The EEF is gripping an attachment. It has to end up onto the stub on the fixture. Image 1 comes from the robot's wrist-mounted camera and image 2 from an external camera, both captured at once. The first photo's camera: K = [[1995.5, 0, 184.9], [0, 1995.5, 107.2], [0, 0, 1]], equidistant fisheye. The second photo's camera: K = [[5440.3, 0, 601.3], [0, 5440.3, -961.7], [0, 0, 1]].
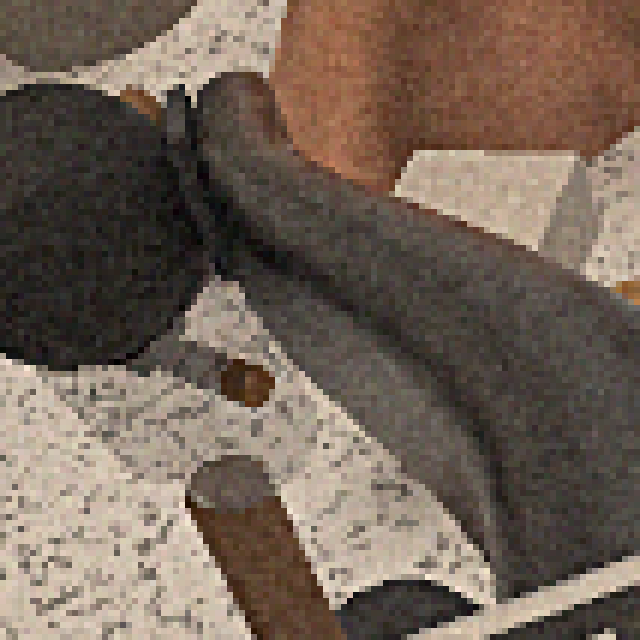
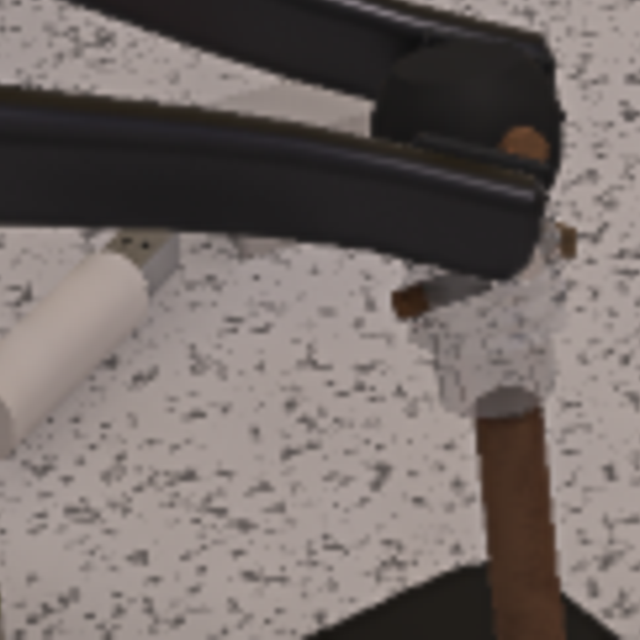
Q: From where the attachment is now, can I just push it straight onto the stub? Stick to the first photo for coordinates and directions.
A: No. Swing the attachment's back end 12 deg to the right, pivoting on its lower end. Move the attachment 4 mm to the left and 1 mm further from the camera. Then push it straight on.
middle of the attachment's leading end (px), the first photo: (253, 449)
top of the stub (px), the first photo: (224, 482)
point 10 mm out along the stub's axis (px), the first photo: (188, 407)
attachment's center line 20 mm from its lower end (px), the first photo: (135, 315)
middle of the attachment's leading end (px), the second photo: (498, 397)
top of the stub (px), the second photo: (507, 402)
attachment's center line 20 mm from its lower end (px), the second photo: (478, 232)
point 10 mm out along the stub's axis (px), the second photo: (499, 328)
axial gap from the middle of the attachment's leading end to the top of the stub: 3 mm
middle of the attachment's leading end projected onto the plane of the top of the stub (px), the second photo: (501, 420)
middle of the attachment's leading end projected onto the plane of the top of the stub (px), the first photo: (264, 472)
